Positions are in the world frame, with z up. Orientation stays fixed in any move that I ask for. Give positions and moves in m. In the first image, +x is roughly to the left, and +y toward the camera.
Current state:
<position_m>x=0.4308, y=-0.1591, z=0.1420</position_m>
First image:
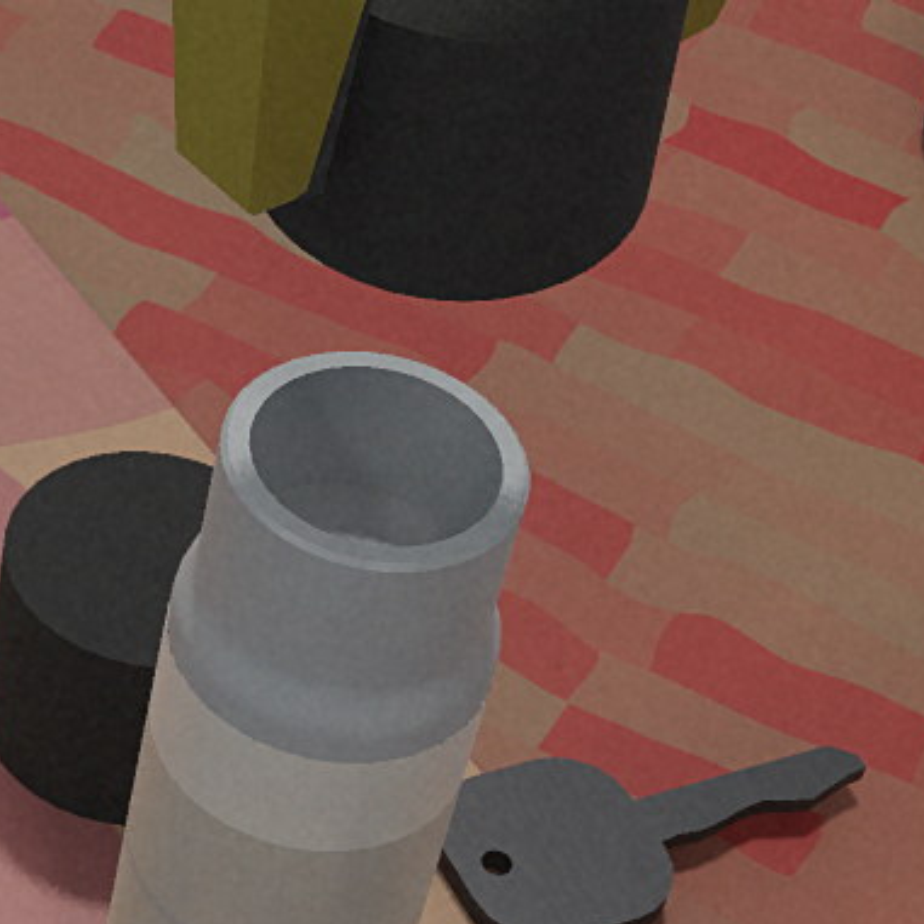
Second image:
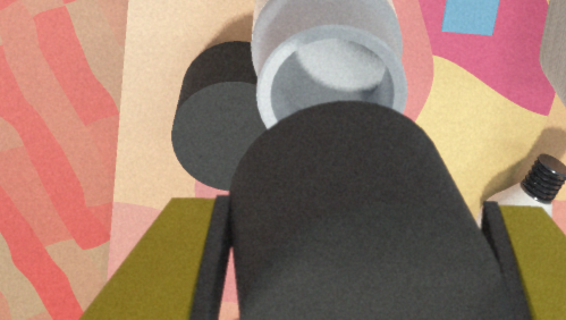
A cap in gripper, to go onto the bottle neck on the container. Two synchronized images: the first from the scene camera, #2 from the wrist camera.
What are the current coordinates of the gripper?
x=0.4308, y=-0.1591, z=0.1420
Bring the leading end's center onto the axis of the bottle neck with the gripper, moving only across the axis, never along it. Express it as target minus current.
x=-0.0001, y=0.0012, z=0.0000
